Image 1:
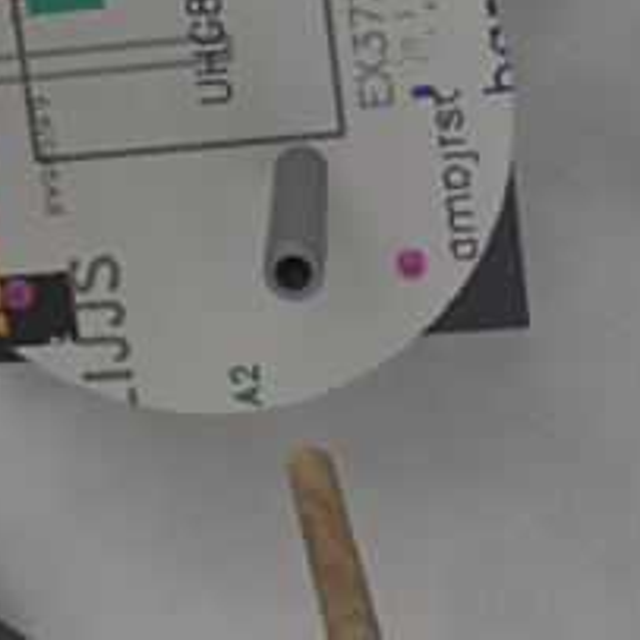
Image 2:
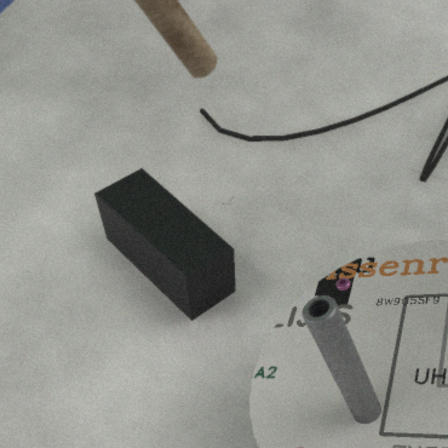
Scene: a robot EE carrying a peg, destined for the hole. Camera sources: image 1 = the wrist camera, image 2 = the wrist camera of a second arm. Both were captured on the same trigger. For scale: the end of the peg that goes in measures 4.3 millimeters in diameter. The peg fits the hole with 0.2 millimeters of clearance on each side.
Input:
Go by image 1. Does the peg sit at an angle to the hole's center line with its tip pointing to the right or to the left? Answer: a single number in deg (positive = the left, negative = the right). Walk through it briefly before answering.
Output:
Tip at (309, 464)
20 mm back along its center line: (345, 602)
If it were straight, that would be at (305, 577)
The difference has a component of 41.8 px to the right
At about 12.47 px/mm, that's 41.8 / 12.47 = 3.4 mm
Its tail end leans asin(3.4 / 20) = 10° that way, so its tip points to the left
Final answer: 10
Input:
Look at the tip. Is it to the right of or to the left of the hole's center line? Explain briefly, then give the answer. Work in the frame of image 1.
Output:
Tip at (309, 464), hole at (293, 273)
Gap along the axis ≈ 54.1 mm
Pushed straight in, it lands at (318, 256)
Its miss has a component of 23.4 px to the right
Scale that way ≈ 8.46 px/mm
Offset = 23.4 / 8.46 = 2.8 mm
Final answer: right
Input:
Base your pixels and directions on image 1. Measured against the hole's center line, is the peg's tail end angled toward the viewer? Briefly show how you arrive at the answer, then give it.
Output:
Tip at (309, 464)
20 mm back along its center line: (345, 602)
If it were straight, that would be at (305, 577)
The difference has a component of 23.4 px away from the viewer
At about 11.33 px/mm, that's 23.4 / 11.33 = 2.1 mm
Its tail end leans asin(2.1 / 20) = 6° that way, so its tip points toward the viewer
Final answer: no
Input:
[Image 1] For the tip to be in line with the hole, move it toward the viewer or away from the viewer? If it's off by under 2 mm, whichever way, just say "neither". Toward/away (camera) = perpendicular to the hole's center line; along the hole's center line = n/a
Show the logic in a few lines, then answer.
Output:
Image 1: tip at (309, 464), hole at (293, 273)
Image 2: tip at (206, 68), hole at (318, 308)
Let g be the gap along the axis, d the offset away from image 1's camera, and s the offset to the right in image 1
s ≈ 2.8 mm
In image 1 it looks 17.0 mm out along the axis: 0.36 g + 0.93 d - 0.02 s = 17.0
In image 2 it looks 35.7 mm out along the axis: 0.71 g + 0.46 d - 0.53 s = 35.7
Solving: g = 54.0 mm, d = -2.6 mm
Final answer: away
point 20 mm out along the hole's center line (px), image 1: (288, 339)
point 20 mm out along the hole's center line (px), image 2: (285, 236)
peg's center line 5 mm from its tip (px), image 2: (183, 38)
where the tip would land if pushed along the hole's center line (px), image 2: (324, 320)
